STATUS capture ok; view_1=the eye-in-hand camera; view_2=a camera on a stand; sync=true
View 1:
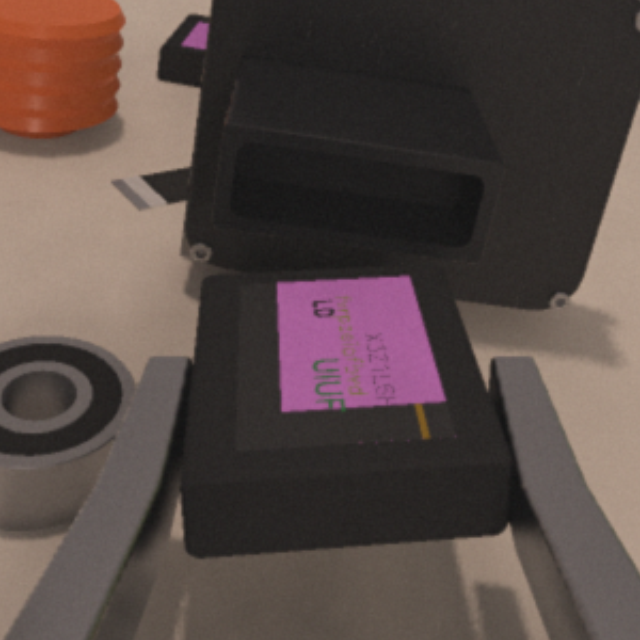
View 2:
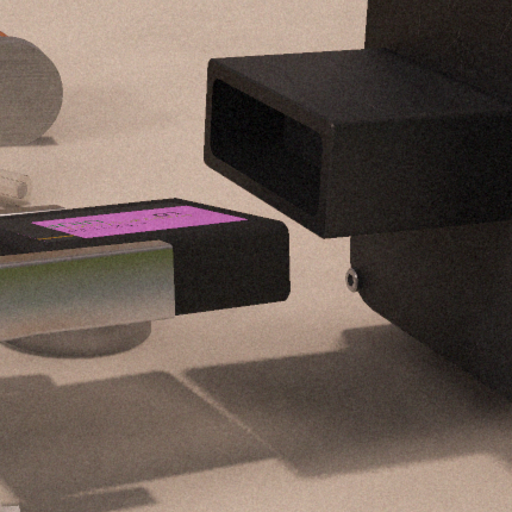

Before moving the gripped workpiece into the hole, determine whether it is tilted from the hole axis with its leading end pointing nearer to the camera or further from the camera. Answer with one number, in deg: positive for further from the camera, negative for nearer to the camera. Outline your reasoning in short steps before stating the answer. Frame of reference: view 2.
Leading end at [230, 246]
10 mm back along its center line: [188, 251]
If it were straight, that would be at [187, 251]
The difference has a component of 1.3 px nearer to the camera
At about 1.92 px/mm, that's 1.3 / 1.92 = 0.7 mm
Its rear end leans asin(0.7 / 10) = 4° that way, so its leading end points further from the camera
So: 4
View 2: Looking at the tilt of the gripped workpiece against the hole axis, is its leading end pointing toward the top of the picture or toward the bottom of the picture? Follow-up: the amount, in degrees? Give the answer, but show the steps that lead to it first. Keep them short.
Leading end at [230, 246]
10 mm back along its center line: [188, 251]
If it were straight, that would be at [187, 251]
The difference has a component of 0.7 px toward the bottom of the picture
At about 4.78 px/mm, that's 0.7 / 4.78 = 0.1 mm
Its rear end leans asin(0.1 / 10) = 1° that way, so its leading end points toward the top of the picture
So: 1 deg up
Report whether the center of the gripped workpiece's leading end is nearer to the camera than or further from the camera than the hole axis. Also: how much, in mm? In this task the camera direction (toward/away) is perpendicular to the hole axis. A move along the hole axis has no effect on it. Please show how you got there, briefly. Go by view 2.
View 2: leading end at [230, 246], hole at [263, 144]
View 1: leading end at [324, 300], hole at [356, 196]
Let g be the gap along the axis, d the offset away from view 2's camera, and s the offset downward in view 2
s ≈ 20.6 mm
In view 2 it looks 8.4 mm out along the axis: 0.9 g + 0.44 d - 0.01 s = 8.4
In view 1 it looks -8.7 mm across the axis (right is positive): -1.0 d + 0.06 s = -8.7
Solving: g = 4.7 mm, d = 9.9 mm
So: 9.9 mm further
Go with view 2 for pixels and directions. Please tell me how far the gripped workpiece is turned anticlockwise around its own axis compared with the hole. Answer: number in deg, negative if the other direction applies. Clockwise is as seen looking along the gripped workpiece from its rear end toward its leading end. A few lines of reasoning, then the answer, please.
Across its leading end, its midline runs from [229, 212] to [231, 280]
Matched to the hole, that would run from [232, 213] to [228, 279]
So it's rolled about 10° anticlockwise
So: 10
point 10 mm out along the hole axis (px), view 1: [359, 220]
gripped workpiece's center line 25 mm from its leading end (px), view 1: [334, 380]
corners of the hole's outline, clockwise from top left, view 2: [213, 76], [323, 134], [317, 219], [209, 153]
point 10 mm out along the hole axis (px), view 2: [219, 148]
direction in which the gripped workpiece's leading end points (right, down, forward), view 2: [0.90, -0.12, 0.43]
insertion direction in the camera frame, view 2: [0.92, -0.10, 0.37]
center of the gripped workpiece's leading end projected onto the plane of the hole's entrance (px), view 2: [250, 244]
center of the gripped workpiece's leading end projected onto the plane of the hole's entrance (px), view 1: [324, 287]
